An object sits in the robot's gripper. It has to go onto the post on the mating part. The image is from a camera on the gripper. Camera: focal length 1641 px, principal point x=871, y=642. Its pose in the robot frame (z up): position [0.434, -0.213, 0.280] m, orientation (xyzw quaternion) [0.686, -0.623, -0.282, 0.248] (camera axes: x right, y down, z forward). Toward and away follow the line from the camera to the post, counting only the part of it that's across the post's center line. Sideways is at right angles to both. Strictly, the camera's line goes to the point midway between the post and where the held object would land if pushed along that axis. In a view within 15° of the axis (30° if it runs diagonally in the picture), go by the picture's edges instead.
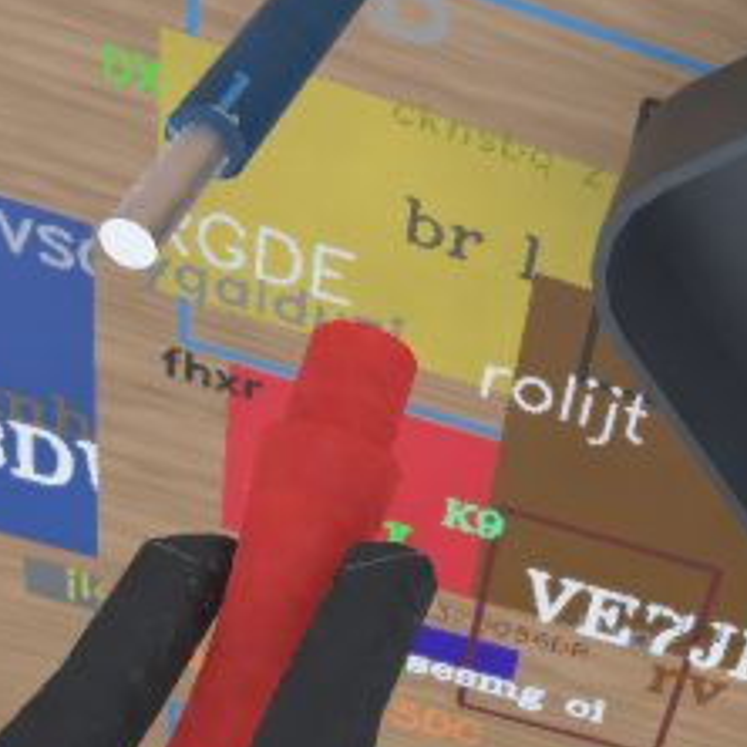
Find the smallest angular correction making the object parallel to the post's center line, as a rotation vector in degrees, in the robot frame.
[3, 22, 0]
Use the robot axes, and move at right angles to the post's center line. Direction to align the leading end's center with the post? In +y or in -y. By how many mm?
27.1 mm +y
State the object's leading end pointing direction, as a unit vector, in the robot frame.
[0.38, -0.05, -0.92]
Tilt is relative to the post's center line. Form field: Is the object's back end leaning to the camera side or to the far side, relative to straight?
The back end leans 20° to the far side.
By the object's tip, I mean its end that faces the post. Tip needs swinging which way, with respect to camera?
Away from the camera.
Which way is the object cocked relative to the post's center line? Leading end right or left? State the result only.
left
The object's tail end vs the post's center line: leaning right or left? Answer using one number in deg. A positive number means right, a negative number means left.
11
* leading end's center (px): x=365, y=349
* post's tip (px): x=128, y=243
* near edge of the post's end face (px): x=138, y=225
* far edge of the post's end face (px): x=117, y=262
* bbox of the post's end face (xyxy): [99, 219, 156, 268]
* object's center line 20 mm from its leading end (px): x=306, y=535
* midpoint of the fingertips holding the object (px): x=297, y=554
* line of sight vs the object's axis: 61 degrees
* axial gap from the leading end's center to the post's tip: 11.7 mm
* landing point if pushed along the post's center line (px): x=400, y=282
